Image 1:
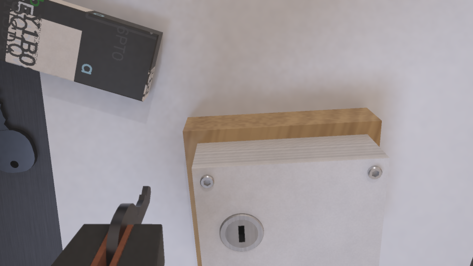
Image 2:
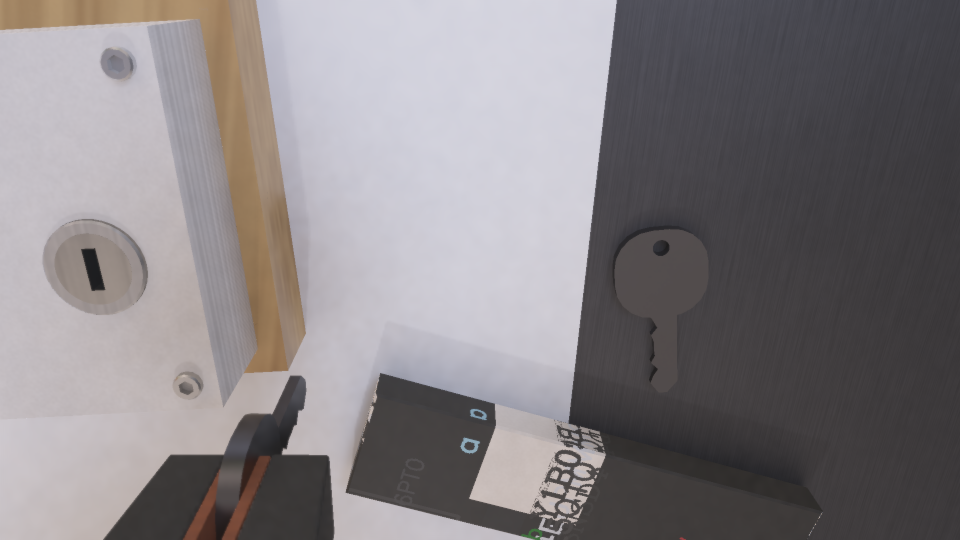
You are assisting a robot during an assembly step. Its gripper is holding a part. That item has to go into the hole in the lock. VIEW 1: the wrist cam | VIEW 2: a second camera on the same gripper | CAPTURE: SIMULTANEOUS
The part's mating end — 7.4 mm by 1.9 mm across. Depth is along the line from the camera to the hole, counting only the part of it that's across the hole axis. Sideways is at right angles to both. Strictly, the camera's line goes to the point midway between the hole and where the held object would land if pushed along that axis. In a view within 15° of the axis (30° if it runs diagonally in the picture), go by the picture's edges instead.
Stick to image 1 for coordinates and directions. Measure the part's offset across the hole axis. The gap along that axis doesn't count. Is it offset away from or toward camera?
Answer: Toward

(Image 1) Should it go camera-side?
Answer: No.

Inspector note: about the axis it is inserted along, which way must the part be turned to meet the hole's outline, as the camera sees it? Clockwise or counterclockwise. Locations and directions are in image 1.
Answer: counterclockwise

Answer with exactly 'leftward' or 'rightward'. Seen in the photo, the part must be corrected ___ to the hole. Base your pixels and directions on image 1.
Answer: rightward

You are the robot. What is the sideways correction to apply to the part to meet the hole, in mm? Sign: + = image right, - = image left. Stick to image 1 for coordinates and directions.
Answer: +38.4 mm
